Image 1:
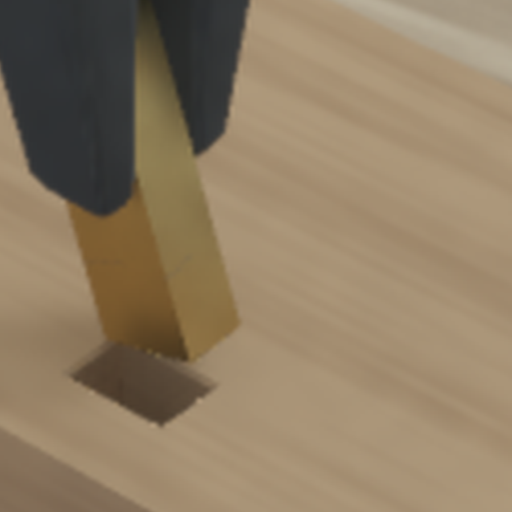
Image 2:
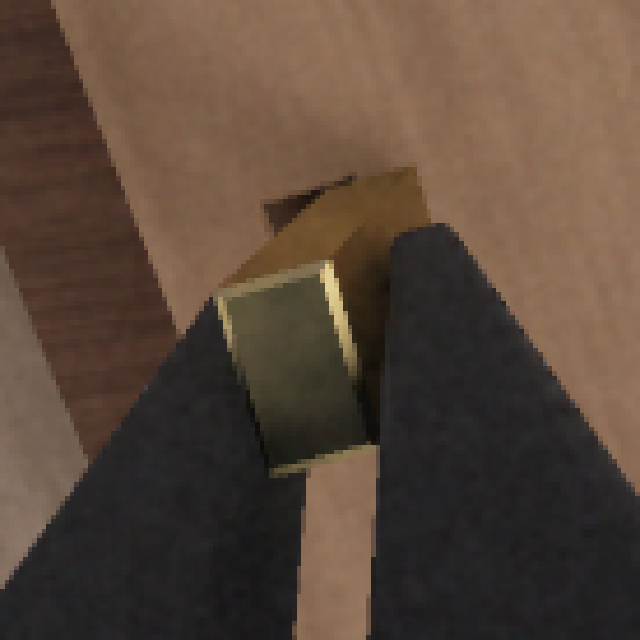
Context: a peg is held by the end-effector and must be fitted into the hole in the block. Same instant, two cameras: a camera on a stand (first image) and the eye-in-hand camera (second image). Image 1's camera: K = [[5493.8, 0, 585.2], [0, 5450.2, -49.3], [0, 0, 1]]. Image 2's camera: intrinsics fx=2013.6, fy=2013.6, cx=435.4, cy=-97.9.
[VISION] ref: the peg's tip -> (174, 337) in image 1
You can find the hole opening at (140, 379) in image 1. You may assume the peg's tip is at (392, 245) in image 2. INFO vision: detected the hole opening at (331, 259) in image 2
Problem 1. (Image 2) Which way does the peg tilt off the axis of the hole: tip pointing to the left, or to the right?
right
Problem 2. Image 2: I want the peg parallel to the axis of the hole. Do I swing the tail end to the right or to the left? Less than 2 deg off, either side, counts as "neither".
right
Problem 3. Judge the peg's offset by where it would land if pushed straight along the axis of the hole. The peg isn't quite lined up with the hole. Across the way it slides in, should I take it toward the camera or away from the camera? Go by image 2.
away
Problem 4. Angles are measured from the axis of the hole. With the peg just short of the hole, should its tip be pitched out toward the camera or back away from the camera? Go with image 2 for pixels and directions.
Out toward the camera
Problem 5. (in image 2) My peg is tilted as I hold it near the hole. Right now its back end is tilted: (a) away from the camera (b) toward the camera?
b
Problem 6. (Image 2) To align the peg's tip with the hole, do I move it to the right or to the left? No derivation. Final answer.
left
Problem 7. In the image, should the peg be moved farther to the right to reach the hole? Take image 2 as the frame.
No
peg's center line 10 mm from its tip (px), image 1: (139, 213)
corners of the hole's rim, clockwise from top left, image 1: (68, 373), (120, 335), (213, 385), (160, 423)
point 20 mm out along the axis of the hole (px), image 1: (136, 143)
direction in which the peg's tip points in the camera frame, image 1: [0.20, 0.87, 0.45]
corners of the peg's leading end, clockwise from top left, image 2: (338, 193), (410, 173), (446, 297), (374, 317)
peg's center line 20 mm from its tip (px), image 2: (336, 319)
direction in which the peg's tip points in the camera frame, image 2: [0.11, 0.00, 0.99]
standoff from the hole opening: 1.2 mm
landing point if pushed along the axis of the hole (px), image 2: (392, 236)
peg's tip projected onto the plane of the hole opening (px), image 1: (174, 351)
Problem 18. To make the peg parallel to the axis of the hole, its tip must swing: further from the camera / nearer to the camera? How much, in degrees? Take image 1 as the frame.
further, 8 deg
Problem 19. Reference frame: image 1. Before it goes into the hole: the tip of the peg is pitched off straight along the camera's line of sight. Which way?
Toward the lens
